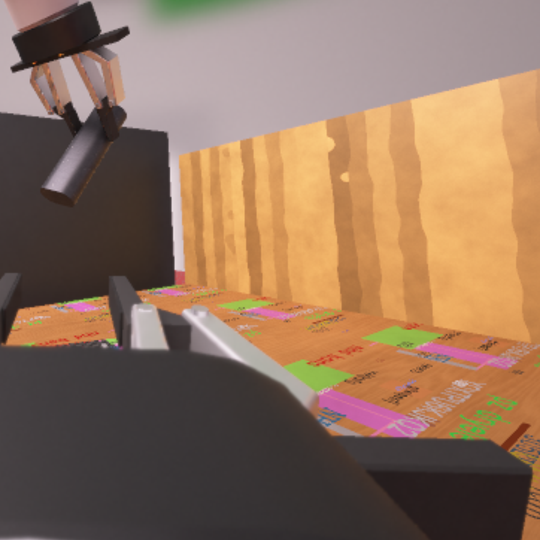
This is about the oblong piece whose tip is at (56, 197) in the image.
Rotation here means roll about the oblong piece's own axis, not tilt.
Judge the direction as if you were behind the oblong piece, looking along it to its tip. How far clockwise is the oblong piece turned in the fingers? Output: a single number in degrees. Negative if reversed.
-14

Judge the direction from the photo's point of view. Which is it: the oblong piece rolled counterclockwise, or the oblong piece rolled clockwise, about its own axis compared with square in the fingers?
Clockwise

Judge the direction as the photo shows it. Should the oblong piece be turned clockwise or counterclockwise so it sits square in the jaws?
Counterclockwise
